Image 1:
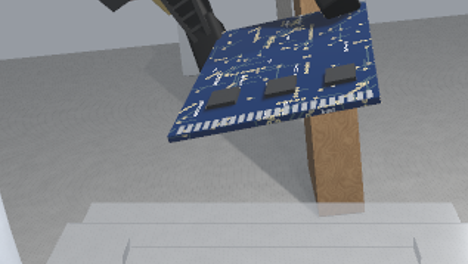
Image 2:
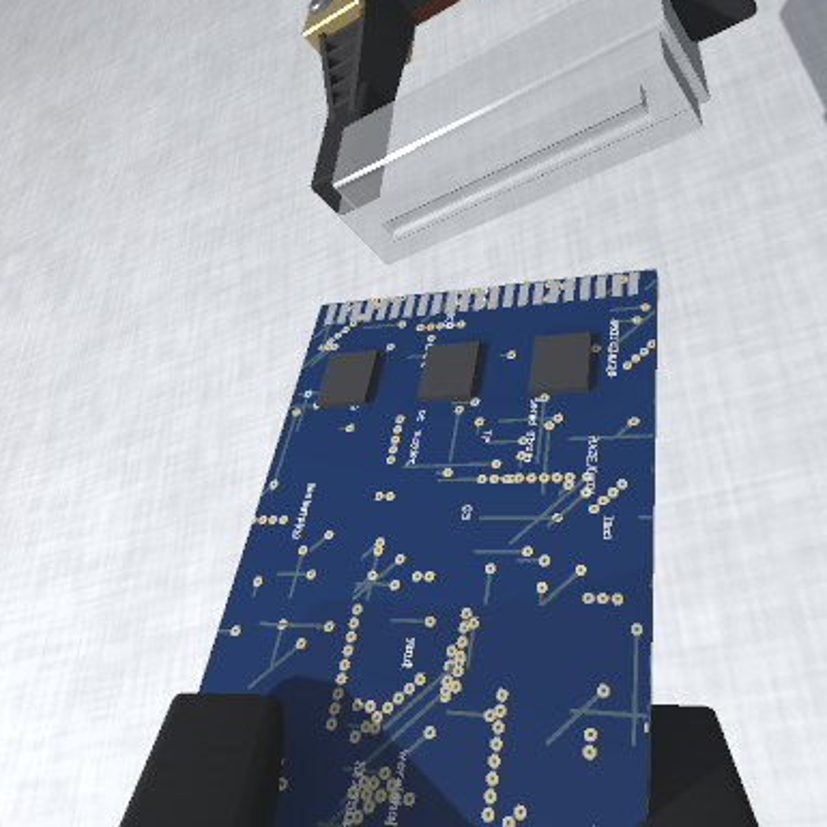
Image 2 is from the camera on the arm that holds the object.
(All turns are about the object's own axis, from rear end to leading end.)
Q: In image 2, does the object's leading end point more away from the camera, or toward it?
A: away
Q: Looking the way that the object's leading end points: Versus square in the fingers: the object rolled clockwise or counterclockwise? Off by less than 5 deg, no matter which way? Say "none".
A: counterclockwise
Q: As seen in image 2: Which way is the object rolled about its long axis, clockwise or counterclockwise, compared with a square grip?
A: counterclockwise
